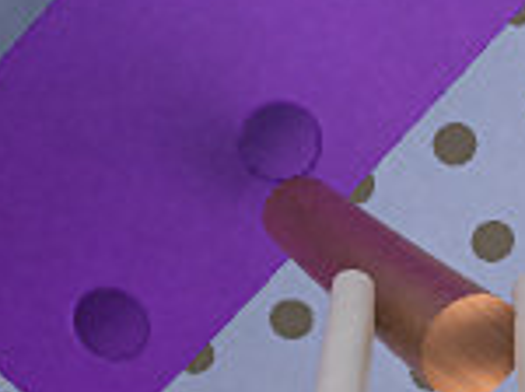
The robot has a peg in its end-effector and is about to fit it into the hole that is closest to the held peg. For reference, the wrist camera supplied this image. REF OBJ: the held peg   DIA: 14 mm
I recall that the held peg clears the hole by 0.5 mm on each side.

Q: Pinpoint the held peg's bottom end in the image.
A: (300,214)

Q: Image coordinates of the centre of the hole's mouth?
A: (278,142)

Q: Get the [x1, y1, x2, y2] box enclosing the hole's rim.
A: [240, 104, 317, 180]

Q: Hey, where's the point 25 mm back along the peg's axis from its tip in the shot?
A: (352,255)

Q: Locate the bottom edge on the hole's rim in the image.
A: (279,180)

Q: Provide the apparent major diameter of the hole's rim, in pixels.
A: 78

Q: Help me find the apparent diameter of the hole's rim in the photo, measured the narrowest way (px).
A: 75

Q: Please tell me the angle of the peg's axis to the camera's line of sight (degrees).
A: 24

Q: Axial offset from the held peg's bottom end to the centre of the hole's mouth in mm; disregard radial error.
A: Hard to tell from nearly end-on: roughly 2 to 23 mm. A look from the side would help.

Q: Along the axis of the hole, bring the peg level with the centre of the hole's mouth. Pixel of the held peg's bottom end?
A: (299,192)

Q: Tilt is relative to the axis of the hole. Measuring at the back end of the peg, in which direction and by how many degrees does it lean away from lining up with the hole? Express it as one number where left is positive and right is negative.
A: -18°

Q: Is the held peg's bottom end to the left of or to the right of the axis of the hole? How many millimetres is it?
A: 3.7 mm right

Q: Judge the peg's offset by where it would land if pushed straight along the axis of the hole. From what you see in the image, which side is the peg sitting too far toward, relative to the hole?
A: The right

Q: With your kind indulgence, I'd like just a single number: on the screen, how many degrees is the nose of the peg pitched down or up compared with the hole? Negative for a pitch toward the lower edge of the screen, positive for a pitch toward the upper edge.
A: +2°

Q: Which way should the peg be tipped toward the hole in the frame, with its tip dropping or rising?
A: dropping

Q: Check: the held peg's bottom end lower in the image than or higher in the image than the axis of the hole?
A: Lower
